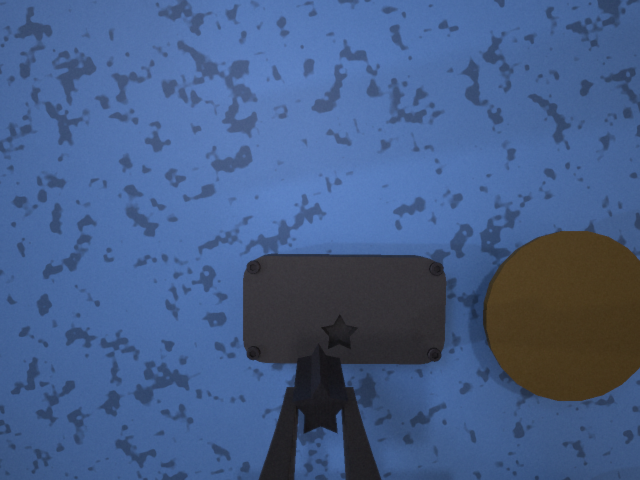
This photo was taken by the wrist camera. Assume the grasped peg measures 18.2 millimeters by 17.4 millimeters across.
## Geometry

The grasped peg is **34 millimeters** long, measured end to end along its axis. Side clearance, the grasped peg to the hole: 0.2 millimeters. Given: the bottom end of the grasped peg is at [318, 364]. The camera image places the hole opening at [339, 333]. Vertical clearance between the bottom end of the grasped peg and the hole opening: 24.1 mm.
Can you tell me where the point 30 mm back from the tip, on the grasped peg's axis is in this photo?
[320, 403]

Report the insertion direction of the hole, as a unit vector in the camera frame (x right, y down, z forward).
[0.00, -0.04, 1.00]

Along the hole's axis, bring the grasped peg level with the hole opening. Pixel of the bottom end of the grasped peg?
[318, 344]

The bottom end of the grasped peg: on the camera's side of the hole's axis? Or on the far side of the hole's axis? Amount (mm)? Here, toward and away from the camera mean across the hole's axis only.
far side, 4.5 mm

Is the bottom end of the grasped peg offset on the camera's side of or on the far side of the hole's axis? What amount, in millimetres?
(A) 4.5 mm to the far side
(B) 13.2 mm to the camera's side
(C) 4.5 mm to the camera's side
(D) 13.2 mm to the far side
A

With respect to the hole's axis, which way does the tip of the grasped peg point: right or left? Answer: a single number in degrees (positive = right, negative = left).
-1

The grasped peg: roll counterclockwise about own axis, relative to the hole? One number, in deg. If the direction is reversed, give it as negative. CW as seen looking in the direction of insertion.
1
